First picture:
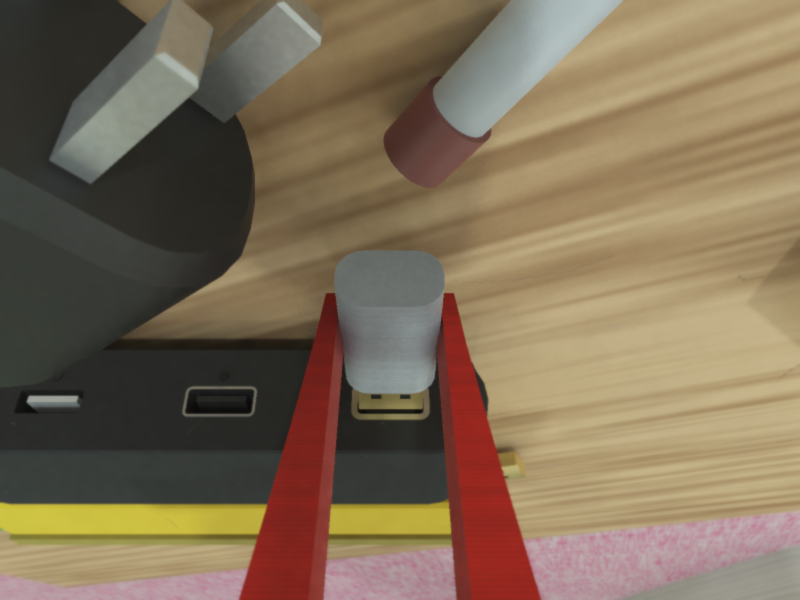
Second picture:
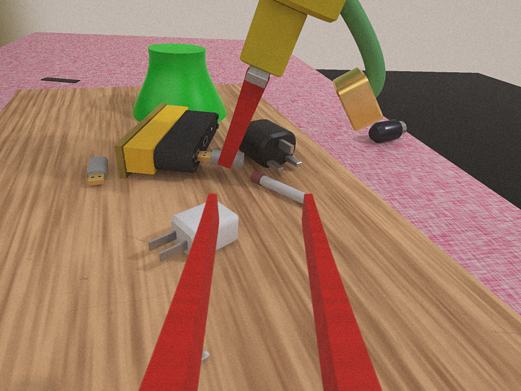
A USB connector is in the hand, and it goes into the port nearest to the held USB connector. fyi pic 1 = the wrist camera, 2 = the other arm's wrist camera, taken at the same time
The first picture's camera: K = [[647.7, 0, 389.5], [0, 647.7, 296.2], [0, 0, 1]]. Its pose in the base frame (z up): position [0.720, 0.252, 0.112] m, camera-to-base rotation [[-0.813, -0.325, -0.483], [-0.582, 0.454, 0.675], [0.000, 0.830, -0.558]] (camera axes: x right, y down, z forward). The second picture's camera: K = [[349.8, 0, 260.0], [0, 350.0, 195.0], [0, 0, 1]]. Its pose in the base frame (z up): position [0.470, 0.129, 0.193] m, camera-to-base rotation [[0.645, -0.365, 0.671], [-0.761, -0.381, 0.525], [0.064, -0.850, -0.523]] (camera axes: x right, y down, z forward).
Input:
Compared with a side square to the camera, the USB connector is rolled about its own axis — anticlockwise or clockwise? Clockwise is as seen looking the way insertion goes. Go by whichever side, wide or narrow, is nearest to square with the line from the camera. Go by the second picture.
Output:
anticlockwise
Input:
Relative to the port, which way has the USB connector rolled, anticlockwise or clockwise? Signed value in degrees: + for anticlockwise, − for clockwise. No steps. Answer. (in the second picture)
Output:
0
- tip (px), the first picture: x=390, y=398
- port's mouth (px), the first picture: x=390, y=401
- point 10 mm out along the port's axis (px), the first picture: x=390, y=377
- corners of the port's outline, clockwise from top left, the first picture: x=358, y=389, x=422, y=389, x=423, y=413, x=357, y=413
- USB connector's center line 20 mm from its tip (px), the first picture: x=390, y=346
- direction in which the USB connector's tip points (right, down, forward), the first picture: [0.01, 0.56, 0.83]
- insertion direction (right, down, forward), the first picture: [0.00, 0.56, 0.83]
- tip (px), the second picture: x=198, y=155
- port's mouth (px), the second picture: x=197, y=155
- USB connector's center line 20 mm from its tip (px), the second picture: x=221, y=157
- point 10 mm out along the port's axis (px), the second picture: x=208, y=156
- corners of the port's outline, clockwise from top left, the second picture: x=198, y=149, x=199, y=155, x=195, y=161, x=195, y=155
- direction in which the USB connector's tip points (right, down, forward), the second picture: [-0.99, -0.10, 0.03]
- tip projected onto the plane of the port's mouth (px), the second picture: x=197, y=155
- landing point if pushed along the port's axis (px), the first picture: x=390, y=401
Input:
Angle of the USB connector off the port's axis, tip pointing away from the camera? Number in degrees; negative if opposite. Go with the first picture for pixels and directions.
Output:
0
